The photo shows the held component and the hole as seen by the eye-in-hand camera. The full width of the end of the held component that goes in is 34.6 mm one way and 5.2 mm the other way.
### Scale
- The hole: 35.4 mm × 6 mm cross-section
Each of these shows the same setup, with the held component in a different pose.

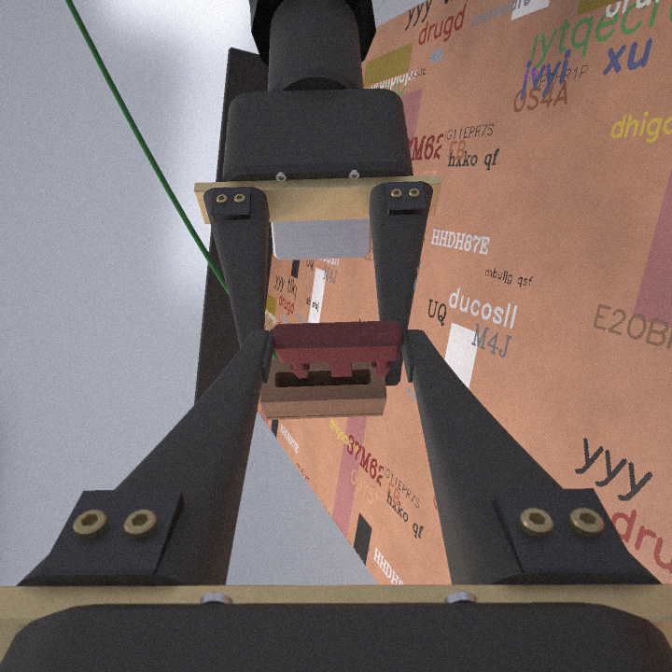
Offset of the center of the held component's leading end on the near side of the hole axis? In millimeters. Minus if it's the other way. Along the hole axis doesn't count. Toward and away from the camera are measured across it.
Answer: 1
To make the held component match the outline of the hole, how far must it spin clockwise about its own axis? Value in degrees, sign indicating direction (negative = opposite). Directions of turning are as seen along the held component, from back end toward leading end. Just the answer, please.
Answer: -2
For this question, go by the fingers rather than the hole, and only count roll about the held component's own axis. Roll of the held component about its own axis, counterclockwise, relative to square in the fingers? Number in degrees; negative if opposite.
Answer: 0
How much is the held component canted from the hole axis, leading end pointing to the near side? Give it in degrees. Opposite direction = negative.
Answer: -2
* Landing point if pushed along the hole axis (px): (341, 381)
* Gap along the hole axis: 11 mm

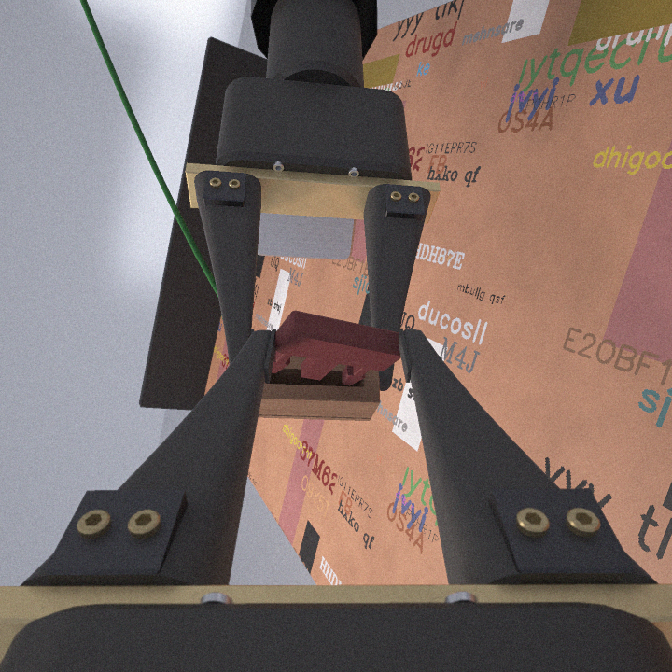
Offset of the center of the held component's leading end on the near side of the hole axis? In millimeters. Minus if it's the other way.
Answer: 1
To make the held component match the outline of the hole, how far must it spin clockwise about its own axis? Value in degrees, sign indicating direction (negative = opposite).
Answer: 0
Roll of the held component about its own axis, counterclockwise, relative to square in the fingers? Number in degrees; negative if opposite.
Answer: 1
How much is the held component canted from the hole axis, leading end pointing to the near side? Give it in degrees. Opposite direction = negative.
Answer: 5
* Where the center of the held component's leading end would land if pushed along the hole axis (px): (309, 377)
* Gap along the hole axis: 5 mm

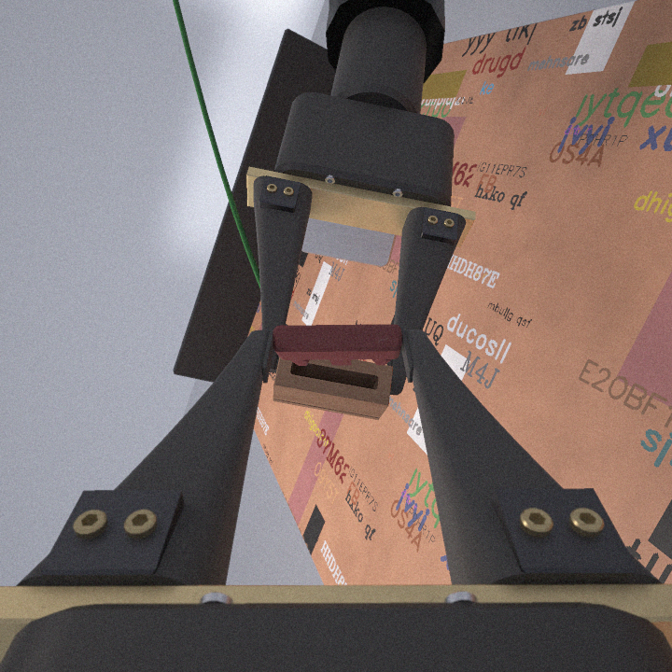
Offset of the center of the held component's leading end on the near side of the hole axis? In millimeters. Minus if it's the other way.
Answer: 3
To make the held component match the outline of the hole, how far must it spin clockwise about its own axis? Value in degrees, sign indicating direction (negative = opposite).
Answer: 9
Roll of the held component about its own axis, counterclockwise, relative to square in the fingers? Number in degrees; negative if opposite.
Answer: 0
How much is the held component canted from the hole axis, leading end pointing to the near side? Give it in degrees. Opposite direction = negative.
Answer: -13
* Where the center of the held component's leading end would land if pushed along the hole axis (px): (333, 382)
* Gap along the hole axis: 27 mm

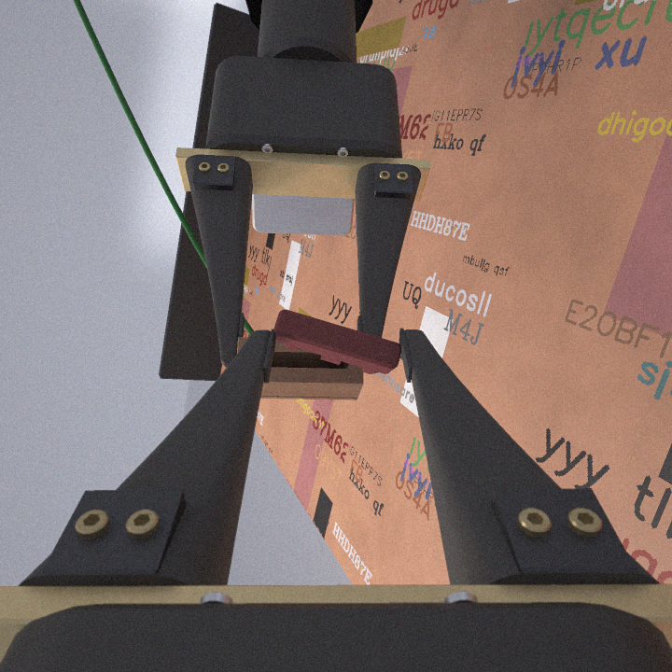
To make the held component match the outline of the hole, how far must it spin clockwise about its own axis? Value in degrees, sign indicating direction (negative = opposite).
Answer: -15
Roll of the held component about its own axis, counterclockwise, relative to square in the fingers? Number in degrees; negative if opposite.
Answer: -16
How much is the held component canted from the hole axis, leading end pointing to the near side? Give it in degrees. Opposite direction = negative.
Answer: -11
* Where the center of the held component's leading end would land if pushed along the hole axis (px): (330, 361)
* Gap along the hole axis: 7 mm

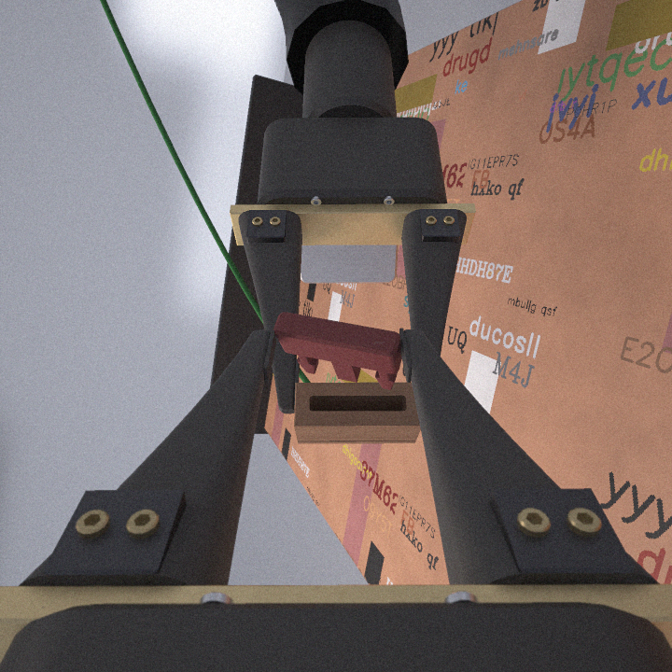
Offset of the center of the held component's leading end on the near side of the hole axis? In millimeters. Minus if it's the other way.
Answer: -5
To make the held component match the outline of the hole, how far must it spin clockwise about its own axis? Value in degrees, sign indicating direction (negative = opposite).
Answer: -16
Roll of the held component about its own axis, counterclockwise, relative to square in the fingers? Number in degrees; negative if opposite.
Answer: -16
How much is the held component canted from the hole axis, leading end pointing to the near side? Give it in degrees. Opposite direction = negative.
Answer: -1
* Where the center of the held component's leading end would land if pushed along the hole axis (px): (349, 389)
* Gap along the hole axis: 14 mm

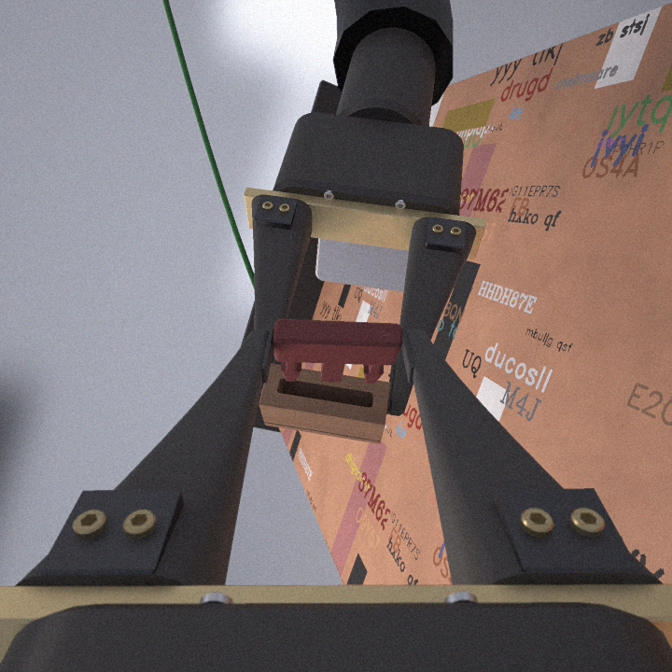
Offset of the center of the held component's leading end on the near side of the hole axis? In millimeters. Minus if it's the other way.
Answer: -1
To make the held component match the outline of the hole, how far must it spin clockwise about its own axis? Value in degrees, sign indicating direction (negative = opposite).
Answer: 10
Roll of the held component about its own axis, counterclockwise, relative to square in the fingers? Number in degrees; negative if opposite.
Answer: 0
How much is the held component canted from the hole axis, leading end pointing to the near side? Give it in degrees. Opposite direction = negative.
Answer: -1
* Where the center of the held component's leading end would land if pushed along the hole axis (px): (330, 389)
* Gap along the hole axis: 12 mm

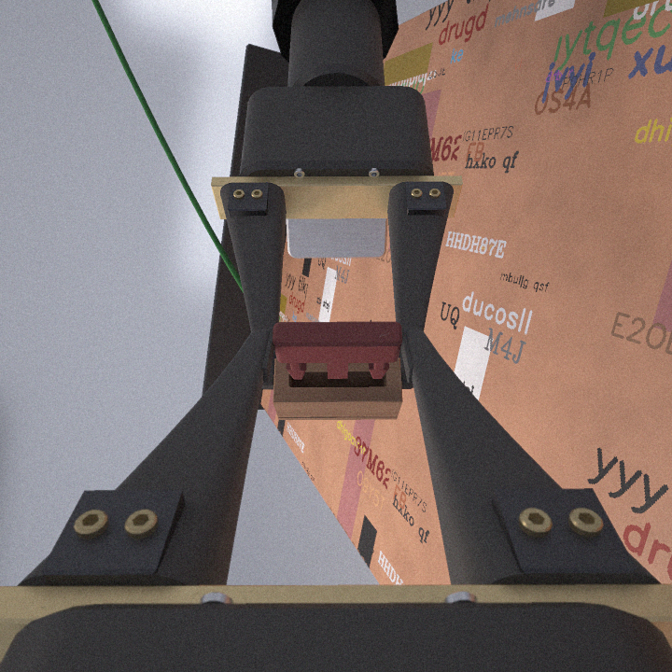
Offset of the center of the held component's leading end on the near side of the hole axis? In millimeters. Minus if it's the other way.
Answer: 0
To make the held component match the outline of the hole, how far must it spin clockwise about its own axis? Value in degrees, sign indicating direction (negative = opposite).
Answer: 0
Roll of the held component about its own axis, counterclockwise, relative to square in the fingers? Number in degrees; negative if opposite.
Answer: 0
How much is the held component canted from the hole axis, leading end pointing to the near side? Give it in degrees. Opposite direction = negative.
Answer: 0
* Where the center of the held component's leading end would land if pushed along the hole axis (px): (337, 379)
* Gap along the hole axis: 7 mm

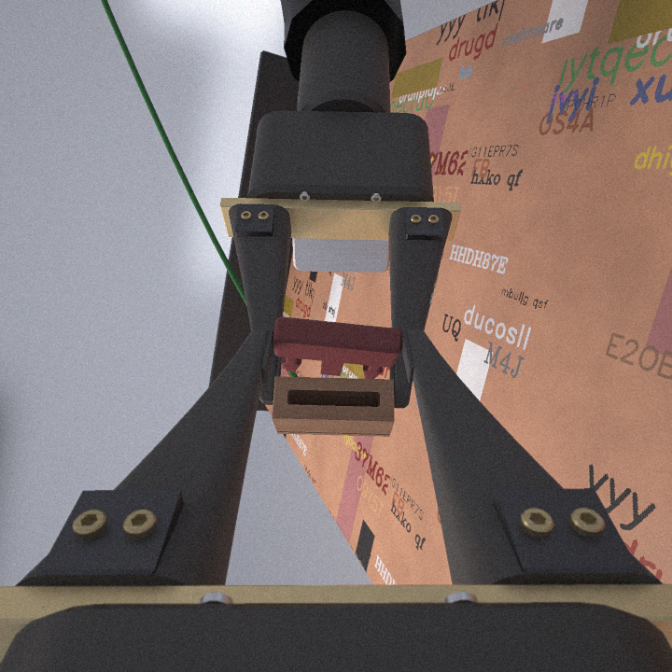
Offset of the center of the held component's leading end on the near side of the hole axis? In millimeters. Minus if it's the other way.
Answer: -4
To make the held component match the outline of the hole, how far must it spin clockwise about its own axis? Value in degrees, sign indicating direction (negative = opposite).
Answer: -2
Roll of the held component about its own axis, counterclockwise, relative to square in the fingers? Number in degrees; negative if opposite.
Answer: -4
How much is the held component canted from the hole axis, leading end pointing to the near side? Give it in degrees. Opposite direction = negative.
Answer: -3
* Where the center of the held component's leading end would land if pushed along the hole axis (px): (331, 388)
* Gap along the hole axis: 21 mm
